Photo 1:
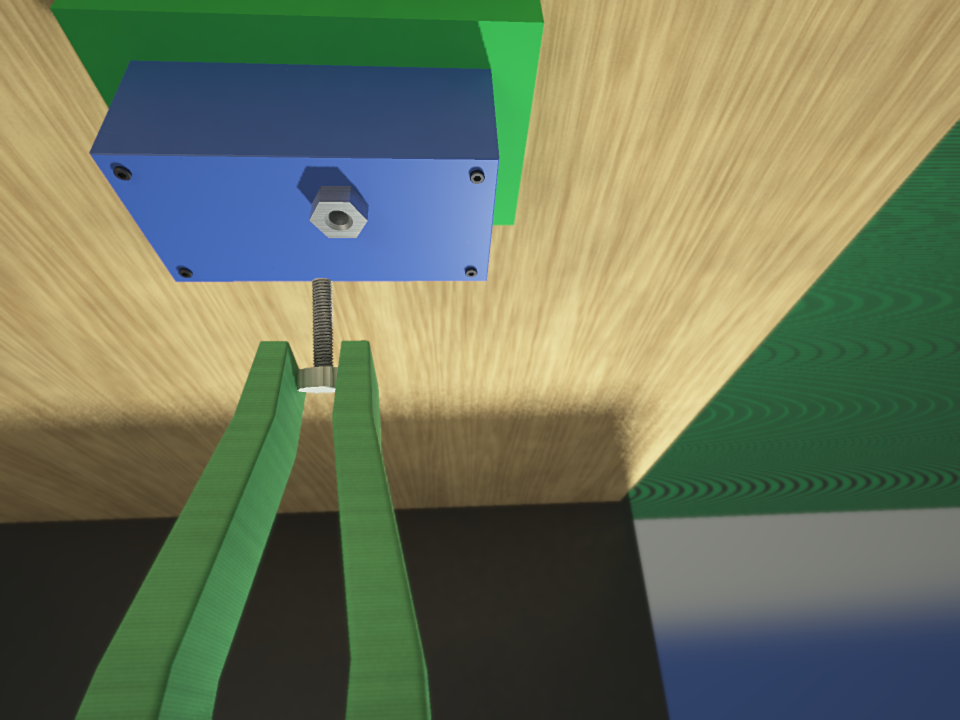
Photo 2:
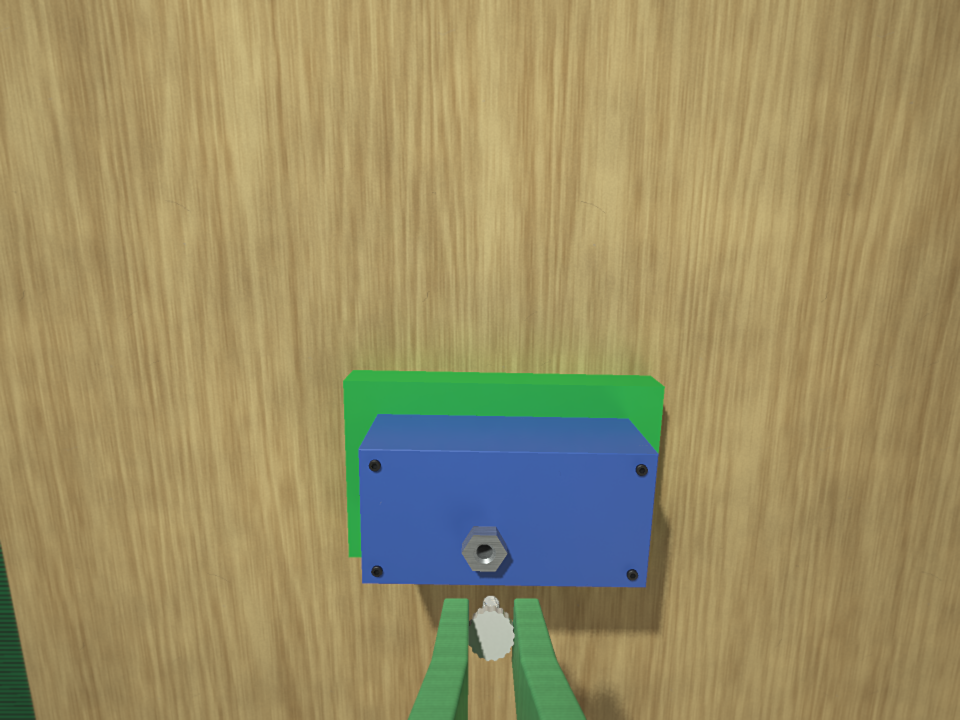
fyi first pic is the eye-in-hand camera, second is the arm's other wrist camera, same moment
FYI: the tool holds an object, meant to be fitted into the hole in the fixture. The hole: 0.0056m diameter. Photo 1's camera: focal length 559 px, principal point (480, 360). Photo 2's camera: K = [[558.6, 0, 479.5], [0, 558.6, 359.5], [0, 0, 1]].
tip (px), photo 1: (322, 280)
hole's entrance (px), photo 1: (338, 220)
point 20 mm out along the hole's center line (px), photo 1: (332, 279)
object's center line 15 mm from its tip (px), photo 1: (323, 340)
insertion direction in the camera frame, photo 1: [-0.05, -0.87, 0.50]
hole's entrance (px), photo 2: (484, 553)
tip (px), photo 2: (491, 604)
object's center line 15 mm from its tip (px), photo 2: (491, 620)
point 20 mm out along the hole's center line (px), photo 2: (485, 589)
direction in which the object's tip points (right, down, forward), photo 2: [0.02, 0.14, 0.99]
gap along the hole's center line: 22.8 mm
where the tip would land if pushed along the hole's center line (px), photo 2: (489, 561)
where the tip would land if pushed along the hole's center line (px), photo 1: (330, 213)
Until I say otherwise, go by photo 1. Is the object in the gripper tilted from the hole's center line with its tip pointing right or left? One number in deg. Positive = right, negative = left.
-7
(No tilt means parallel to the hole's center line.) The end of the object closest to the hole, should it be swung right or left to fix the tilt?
It should be swung right.
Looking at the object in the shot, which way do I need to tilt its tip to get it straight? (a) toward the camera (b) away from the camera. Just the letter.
b
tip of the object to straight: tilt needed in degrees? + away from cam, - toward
+19°
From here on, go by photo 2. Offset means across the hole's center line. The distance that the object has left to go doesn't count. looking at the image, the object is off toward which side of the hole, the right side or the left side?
the right side
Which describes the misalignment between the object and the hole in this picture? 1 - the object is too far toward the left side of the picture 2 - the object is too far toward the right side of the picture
2
